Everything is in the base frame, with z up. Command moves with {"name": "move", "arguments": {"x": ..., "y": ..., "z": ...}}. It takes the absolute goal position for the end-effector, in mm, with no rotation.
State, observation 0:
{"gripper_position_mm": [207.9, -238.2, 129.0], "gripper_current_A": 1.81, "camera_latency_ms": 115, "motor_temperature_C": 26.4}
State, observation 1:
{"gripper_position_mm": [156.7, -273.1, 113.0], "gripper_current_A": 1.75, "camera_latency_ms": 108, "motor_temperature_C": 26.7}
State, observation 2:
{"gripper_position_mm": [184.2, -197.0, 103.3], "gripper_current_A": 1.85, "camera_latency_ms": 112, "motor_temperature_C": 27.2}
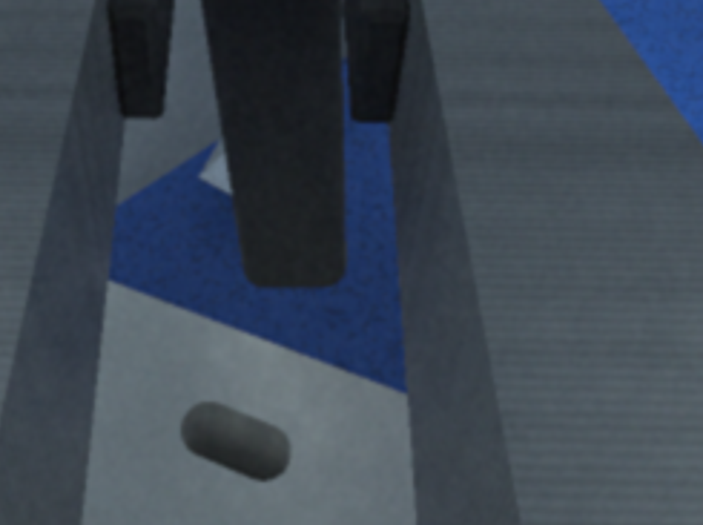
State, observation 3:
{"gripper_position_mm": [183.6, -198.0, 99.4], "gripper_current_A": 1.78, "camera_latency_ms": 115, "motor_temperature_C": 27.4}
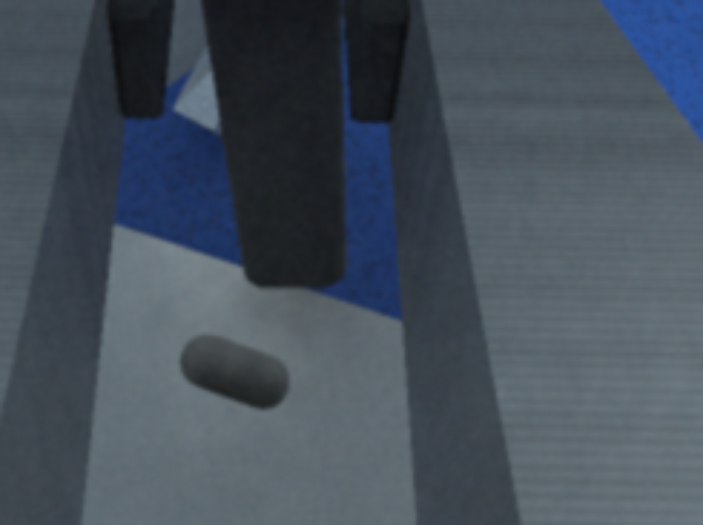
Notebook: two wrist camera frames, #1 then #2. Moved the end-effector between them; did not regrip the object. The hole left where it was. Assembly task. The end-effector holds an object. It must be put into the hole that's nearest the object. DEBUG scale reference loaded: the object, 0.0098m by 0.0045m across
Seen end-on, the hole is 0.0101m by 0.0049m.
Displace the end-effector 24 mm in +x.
{"name": "move", "arguments": {"x": 207.6, "y": -198.0, "z": 99.4}}

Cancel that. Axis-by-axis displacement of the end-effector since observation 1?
[26.9, 75.1, -13.6]
